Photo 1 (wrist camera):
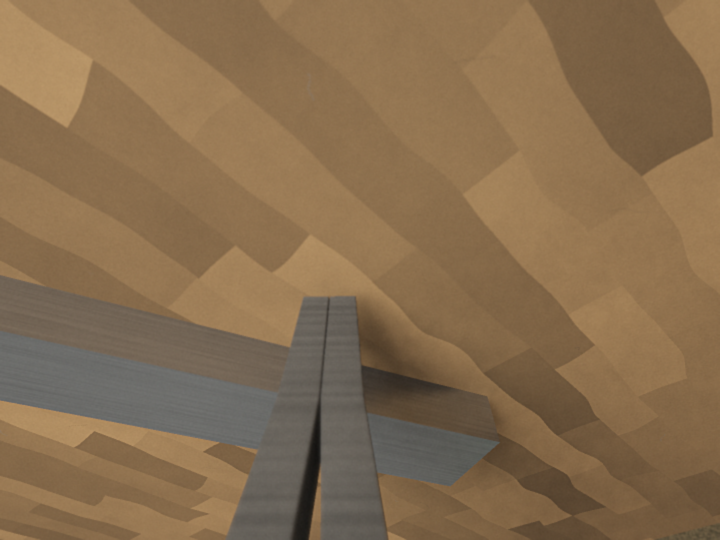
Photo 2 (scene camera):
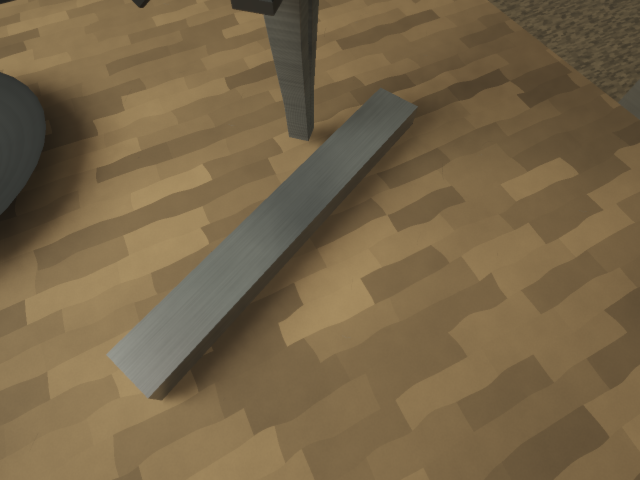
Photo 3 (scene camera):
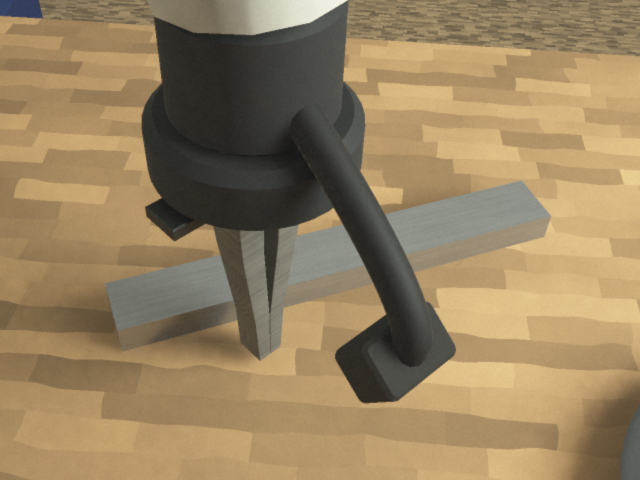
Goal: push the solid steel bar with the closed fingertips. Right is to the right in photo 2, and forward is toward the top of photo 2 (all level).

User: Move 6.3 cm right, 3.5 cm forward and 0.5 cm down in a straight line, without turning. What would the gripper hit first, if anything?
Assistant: The solid steel bar
